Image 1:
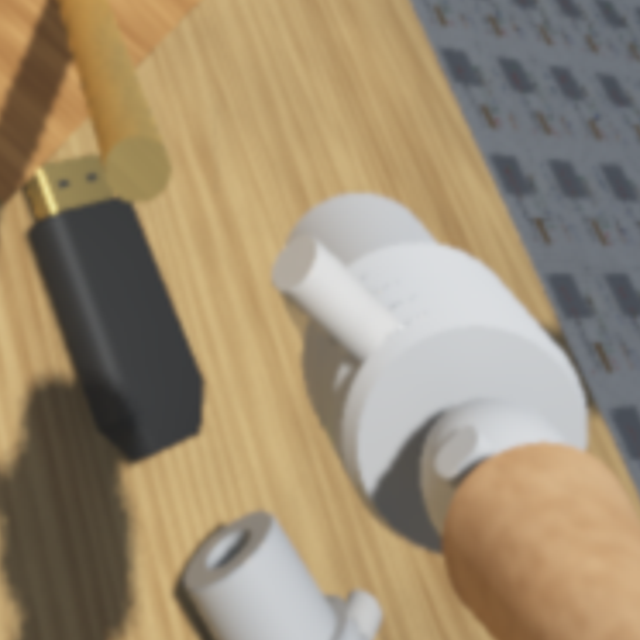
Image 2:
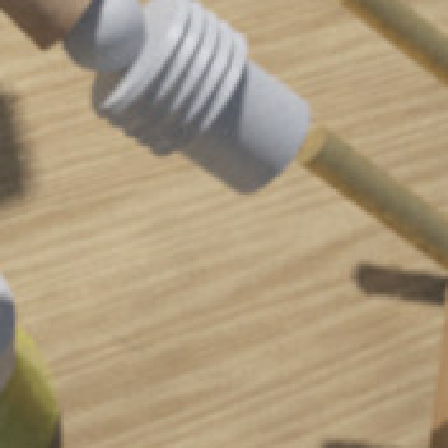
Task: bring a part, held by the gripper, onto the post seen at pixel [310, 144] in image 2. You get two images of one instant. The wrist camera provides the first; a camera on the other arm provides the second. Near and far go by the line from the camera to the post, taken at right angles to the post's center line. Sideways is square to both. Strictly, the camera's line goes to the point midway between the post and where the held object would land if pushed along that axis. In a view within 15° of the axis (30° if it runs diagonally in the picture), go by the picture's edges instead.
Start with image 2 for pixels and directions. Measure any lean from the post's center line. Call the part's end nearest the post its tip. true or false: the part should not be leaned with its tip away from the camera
true
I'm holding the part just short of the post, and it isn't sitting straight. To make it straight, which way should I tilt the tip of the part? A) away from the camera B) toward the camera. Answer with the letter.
B
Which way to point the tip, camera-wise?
Toward the camera.
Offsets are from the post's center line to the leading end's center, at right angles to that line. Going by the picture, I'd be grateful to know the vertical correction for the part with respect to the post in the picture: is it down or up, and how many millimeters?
Up, 4 mm
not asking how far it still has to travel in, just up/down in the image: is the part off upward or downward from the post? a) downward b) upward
a
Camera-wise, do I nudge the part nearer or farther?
farther
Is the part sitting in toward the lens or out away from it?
in
